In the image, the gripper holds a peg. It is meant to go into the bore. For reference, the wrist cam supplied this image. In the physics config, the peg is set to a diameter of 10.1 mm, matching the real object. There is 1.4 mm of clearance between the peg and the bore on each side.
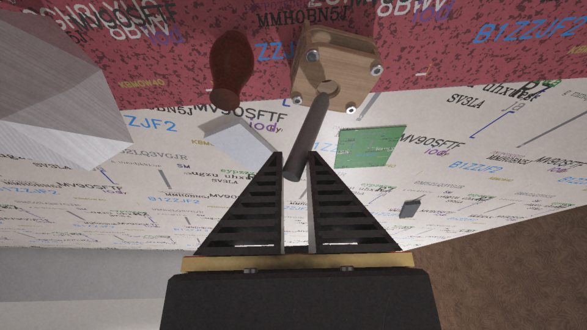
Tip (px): [324, 96]
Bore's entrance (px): [328, 89]
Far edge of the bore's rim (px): [328, 97]
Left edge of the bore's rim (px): [317, 91]
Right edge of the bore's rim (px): [338, 87]
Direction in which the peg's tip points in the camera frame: [0.35, -0.82, 0.45]
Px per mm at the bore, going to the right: 1.7
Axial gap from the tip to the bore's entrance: 2.5 mm
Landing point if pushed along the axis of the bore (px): [323, 93]
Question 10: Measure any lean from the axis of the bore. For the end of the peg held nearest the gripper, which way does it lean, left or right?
left
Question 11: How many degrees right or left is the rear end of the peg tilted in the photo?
21° left.
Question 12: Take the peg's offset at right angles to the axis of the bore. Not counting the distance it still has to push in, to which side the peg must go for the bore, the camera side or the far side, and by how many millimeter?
To the camera side, 2.1 mm.
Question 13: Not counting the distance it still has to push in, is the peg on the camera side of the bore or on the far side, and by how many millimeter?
On the far side, 2.1 mm.
